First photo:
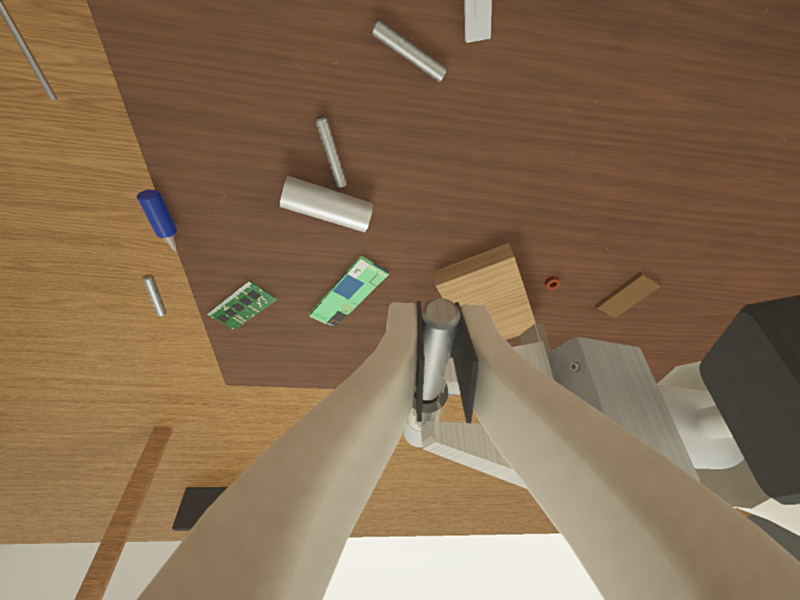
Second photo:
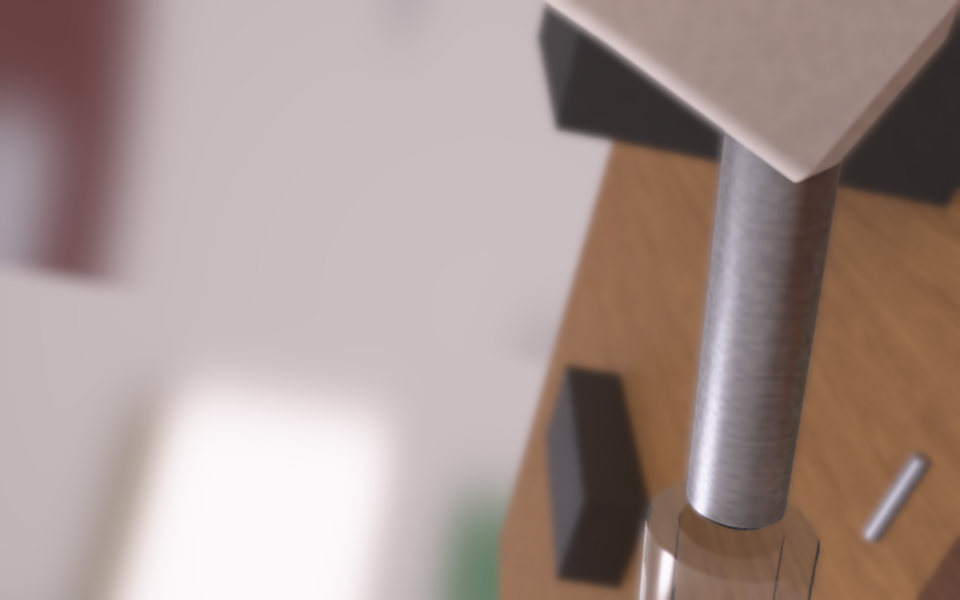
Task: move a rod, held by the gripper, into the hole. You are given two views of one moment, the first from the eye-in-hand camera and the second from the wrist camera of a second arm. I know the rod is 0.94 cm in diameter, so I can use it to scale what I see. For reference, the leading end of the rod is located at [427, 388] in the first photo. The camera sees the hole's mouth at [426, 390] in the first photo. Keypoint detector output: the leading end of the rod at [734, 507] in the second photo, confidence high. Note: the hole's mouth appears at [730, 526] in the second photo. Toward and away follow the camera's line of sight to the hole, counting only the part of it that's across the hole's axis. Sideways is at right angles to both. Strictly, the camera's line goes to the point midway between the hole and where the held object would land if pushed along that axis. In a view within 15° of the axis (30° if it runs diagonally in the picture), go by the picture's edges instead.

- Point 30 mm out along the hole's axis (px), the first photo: [432, 356]
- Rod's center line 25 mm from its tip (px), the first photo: [432, 360]
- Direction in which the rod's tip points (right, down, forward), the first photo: [0.00, 0.56, 0.83]
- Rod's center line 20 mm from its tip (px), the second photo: [759, 318]
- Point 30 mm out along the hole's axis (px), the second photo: [769, 233]
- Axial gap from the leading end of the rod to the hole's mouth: 2.3 mm
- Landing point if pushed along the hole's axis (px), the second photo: [731, 527]
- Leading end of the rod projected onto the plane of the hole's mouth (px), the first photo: [426, 390]

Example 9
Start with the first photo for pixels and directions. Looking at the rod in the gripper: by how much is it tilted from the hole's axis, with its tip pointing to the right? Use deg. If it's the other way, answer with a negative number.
0

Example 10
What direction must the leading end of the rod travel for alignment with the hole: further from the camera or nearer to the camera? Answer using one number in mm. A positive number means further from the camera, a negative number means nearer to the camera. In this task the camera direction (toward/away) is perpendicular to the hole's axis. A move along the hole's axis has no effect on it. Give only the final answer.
-0.1

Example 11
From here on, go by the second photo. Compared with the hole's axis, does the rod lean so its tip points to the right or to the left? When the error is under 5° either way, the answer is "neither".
neither

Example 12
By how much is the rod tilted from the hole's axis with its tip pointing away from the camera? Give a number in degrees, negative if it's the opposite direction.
0

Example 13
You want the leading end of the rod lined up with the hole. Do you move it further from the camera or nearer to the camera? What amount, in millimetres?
0.2 mm further
